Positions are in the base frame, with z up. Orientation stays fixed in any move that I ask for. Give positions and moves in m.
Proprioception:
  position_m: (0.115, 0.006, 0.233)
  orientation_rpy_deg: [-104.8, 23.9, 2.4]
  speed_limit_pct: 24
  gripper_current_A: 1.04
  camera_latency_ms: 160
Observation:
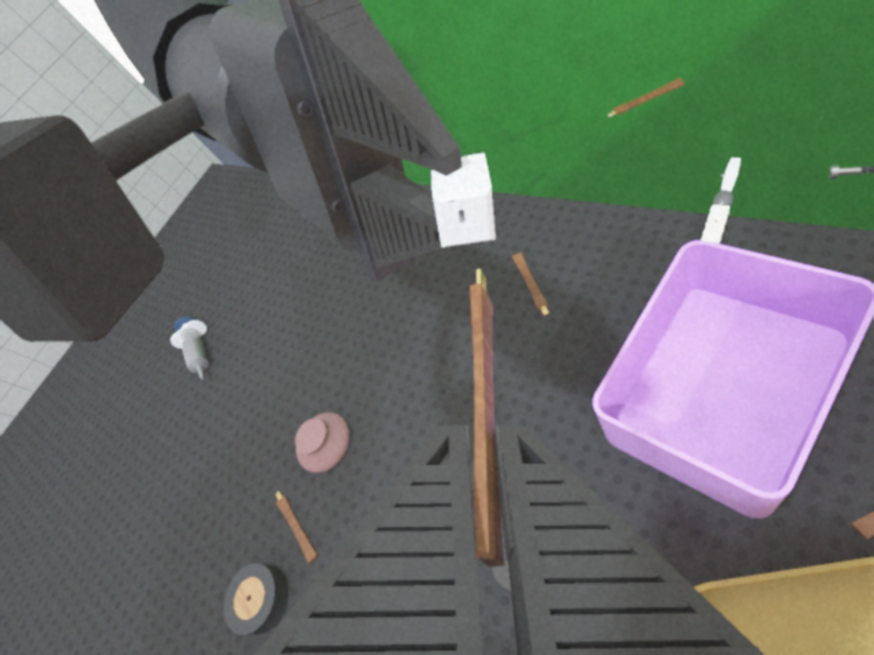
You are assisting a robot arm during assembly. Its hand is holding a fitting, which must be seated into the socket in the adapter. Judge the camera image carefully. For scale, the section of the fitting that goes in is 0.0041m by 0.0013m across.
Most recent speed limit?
24%
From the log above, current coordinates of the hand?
(0.115, 0.006, 0.233)
